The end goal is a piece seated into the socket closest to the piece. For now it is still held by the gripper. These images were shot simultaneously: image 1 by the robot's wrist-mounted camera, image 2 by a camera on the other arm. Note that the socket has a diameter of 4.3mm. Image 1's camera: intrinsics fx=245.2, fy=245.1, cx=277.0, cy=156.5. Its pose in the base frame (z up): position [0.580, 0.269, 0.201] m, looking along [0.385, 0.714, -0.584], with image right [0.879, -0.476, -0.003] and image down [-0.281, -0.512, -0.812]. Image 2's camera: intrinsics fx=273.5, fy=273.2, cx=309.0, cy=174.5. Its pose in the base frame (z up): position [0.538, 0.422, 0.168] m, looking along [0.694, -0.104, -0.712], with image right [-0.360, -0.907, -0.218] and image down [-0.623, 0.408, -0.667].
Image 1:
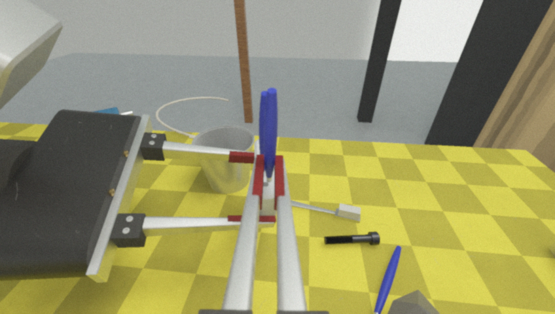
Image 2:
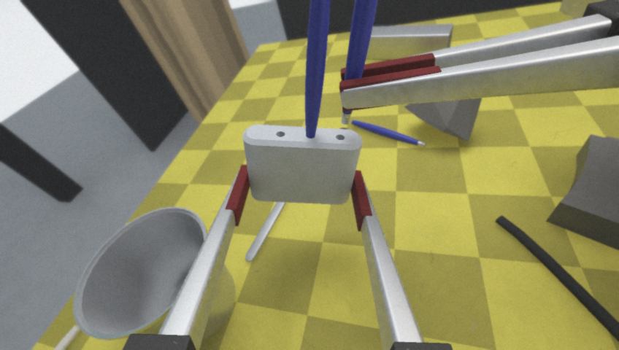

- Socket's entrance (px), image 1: [265, 184]
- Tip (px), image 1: [268, 180]
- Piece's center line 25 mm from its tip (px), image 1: [269, 157]
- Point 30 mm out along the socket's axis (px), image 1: [266, 158]
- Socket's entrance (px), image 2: [340, 137]
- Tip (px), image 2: [345, 122]
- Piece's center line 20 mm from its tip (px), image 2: [352, 81]
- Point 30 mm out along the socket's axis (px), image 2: [350, 77]
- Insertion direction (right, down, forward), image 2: [-0.06, 0.69, 0.72]
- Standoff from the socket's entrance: 7 mm
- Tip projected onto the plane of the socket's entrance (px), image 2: [343, 134]
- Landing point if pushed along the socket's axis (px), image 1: [268, 185]
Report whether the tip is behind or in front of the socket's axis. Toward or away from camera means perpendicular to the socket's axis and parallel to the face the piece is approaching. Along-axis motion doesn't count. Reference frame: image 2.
Behind
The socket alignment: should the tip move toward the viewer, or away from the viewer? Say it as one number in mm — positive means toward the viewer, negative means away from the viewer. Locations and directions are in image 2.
2
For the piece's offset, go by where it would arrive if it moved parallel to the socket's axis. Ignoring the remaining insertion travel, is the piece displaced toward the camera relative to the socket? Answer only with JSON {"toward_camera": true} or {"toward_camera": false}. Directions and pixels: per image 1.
{"toward_camera": true}
